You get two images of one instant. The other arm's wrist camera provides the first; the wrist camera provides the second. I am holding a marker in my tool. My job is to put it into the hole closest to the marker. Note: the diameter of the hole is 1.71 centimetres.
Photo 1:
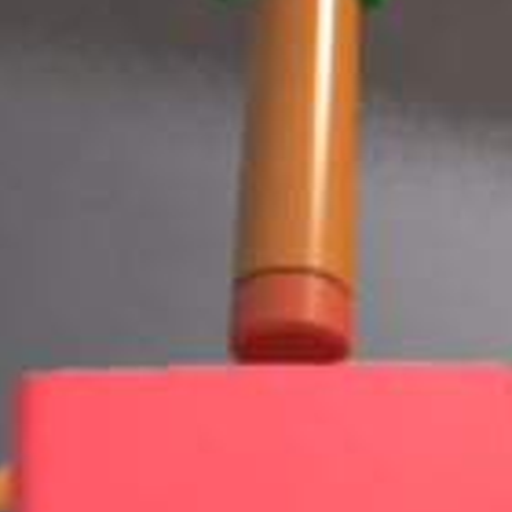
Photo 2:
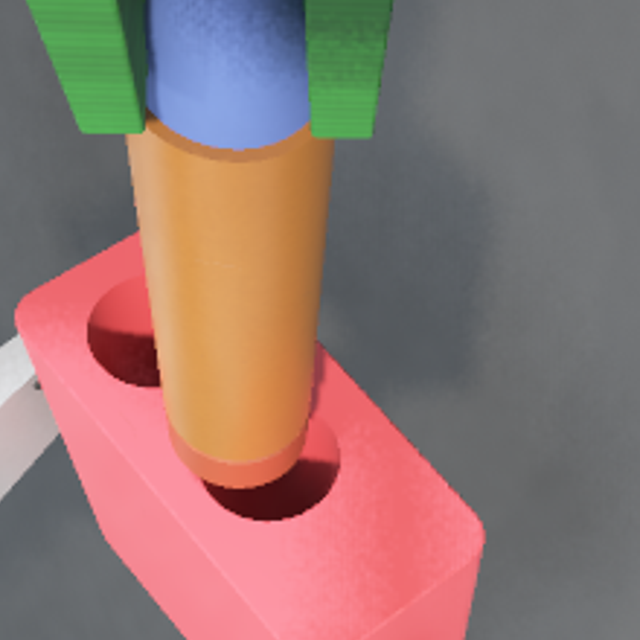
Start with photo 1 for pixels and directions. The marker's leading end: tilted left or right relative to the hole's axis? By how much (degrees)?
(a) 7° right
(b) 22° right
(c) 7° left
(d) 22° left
c
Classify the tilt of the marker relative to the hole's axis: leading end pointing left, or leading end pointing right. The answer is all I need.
Left
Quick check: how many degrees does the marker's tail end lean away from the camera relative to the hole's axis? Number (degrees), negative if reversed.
1
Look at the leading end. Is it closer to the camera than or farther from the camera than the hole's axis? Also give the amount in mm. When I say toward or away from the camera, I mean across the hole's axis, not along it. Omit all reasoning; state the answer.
2.6 mm closer
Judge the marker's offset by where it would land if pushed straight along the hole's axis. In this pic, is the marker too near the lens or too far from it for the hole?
Too near
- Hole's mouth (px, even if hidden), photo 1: (306, 410)
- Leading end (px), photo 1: (288, 356)
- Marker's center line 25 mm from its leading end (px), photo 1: (296, 196)
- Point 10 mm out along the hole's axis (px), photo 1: (300, 341)
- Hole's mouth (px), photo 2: (269, 458)
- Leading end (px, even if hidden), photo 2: (238, 428)
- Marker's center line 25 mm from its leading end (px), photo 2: (236, 320)
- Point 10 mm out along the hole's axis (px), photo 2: (263, 415)
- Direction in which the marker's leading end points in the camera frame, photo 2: [-0.19, 0.31, 0.93]
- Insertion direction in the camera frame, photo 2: [-0.11, 0.40, 0.91]
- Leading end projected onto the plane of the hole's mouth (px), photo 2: (243, 456)
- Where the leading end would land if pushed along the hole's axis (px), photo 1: (292, 403)
